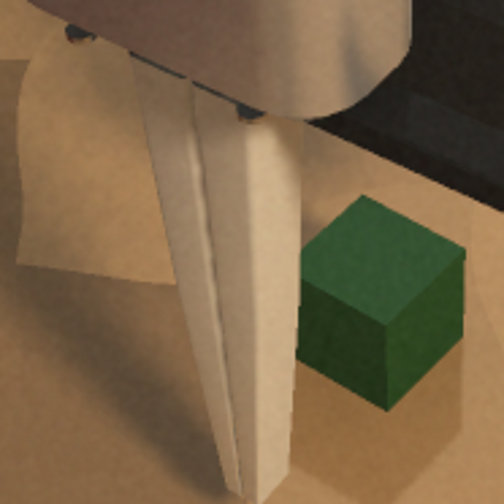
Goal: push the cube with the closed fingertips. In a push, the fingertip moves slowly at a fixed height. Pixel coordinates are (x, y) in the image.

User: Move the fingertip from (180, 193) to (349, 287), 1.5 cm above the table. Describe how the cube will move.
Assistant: It slides along with almost no turn.

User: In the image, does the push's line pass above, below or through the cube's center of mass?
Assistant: Through it

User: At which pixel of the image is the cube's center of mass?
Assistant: (374, 302)

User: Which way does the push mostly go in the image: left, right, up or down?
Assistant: right
